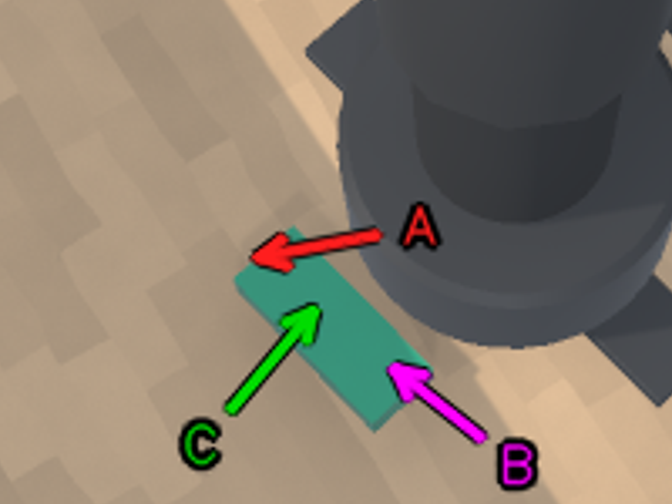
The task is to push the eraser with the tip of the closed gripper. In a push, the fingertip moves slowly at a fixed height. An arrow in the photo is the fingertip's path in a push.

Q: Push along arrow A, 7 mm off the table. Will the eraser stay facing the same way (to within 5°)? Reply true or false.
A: false
